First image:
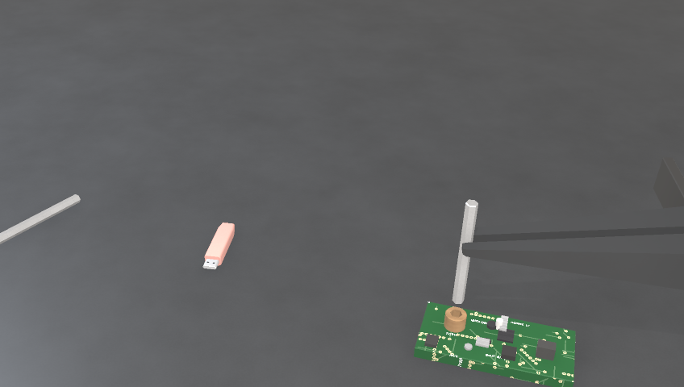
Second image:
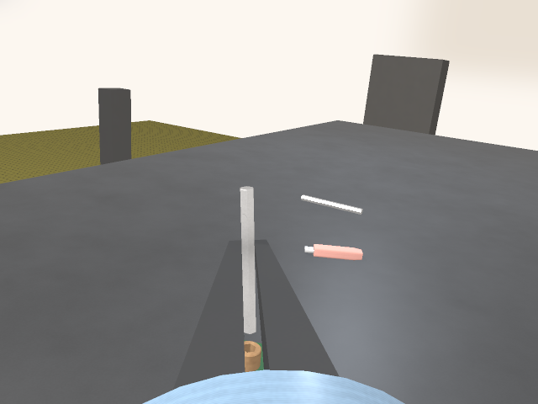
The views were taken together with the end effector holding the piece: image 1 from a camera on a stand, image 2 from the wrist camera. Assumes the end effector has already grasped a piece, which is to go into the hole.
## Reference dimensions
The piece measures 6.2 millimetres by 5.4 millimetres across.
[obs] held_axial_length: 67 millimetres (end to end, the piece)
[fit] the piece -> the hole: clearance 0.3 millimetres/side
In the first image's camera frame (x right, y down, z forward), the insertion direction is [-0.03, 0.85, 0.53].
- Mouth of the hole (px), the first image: [456, 313]
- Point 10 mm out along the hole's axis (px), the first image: [458, 299]
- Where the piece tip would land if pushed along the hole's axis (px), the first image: [456, 313]
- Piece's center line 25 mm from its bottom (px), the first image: [462, 266]
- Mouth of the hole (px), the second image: [248, 348]
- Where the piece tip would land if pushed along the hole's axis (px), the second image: [248, 348]
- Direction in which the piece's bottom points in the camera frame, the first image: [-0.01, 0.80, 0.61]
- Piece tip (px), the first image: [457, 300]
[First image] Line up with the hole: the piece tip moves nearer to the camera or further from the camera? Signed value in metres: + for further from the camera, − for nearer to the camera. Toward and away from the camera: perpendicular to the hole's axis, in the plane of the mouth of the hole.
0.0002
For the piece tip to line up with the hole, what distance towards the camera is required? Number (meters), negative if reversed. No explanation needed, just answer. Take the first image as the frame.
-0.0002
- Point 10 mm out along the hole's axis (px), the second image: [250, 329]
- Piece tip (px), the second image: [249, 330]
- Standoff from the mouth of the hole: 0.0090 m
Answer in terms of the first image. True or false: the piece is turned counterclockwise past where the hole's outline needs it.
True
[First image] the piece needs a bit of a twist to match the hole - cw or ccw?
cw
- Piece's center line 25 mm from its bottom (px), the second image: [248, 280]
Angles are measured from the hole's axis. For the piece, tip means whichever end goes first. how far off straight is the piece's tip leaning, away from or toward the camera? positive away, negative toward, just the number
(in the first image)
+5°
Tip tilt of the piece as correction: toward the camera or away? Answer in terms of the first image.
As correction, the tip should be tilted 5° toward the camera.
